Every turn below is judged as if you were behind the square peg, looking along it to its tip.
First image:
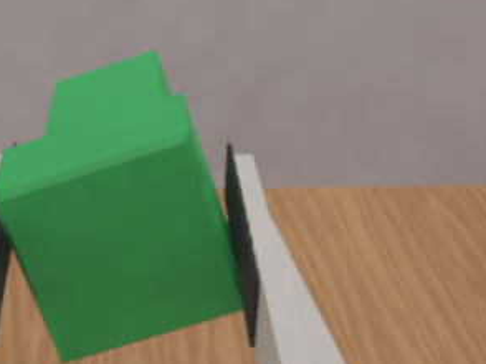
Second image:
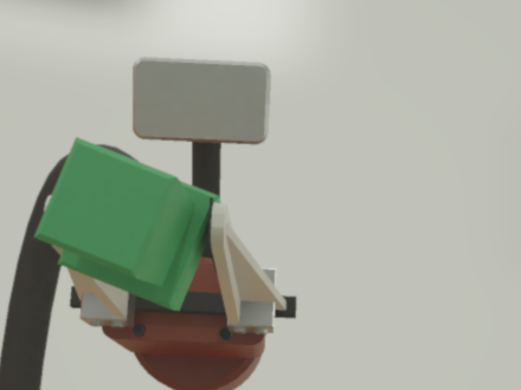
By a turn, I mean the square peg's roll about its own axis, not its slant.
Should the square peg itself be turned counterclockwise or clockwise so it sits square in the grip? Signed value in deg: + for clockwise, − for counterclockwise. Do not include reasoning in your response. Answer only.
19.2
